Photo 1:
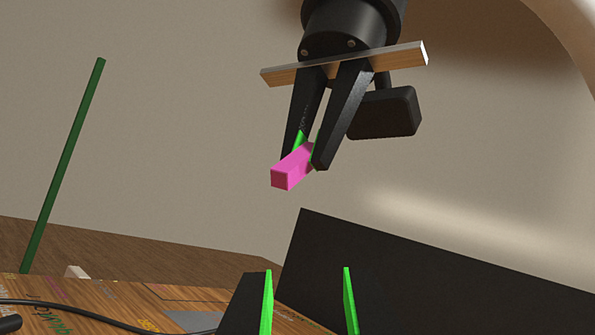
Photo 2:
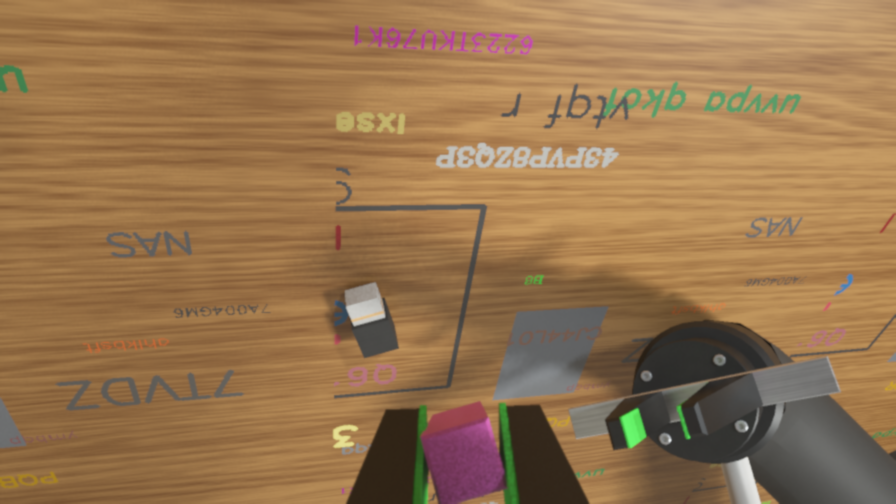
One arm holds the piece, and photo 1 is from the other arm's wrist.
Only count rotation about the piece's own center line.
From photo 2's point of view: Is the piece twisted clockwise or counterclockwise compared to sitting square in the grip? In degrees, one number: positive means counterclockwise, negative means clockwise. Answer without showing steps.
14
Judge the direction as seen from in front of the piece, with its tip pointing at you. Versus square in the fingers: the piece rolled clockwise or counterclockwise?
Clockwise
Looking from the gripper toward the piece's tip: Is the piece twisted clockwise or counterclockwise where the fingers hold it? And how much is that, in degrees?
14 deg counterclockwise
